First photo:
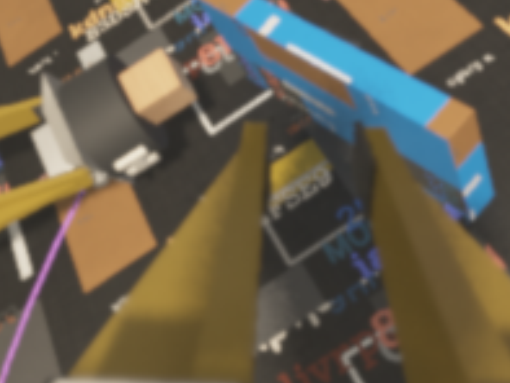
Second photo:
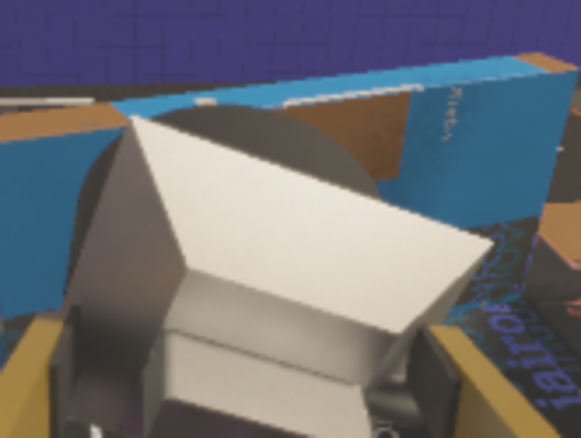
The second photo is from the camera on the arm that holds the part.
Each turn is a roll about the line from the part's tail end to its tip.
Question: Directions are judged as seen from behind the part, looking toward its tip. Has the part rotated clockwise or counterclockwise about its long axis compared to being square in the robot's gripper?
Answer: Clockwise
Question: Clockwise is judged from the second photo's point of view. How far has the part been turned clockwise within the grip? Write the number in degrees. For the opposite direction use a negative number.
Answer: +19
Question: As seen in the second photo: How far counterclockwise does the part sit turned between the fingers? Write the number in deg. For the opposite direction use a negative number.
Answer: -19
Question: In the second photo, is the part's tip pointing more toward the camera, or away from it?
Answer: Away
